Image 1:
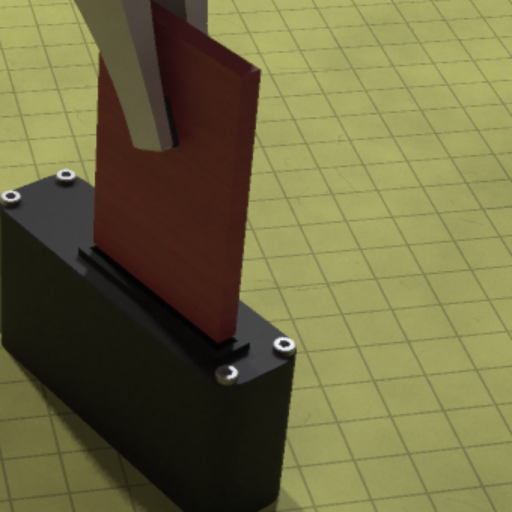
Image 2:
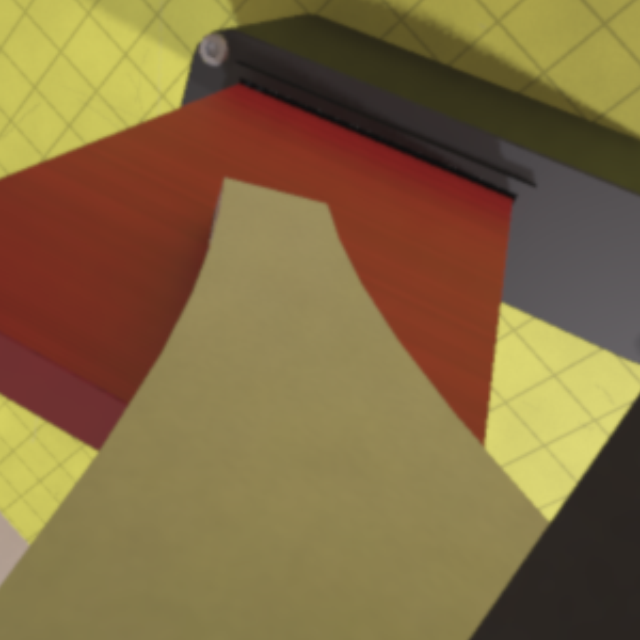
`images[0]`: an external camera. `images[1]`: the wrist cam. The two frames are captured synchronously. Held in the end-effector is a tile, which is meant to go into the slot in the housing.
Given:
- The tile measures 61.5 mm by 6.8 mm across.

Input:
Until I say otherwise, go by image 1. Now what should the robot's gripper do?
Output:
It's lined up and straight, so slide it straight in.
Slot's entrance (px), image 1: [161, 293]
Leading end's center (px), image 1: [162, 287]
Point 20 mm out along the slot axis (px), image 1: [164, 239]
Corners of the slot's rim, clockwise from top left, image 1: [90, 248], [110, 239], [237, 340], [217, 350]
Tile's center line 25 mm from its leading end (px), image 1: [166, 220]
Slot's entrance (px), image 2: [365, 150]
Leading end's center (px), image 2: [363, 154]
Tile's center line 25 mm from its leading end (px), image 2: [329, 191]
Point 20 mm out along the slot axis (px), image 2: [339, 177]
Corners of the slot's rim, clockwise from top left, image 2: [240, 78], [516, 194], [499, 228], [231, 111]
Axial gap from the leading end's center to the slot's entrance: 1.8 mm
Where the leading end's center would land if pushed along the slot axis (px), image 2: [365, 151]
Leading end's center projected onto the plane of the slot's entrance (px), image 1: [161, 292]
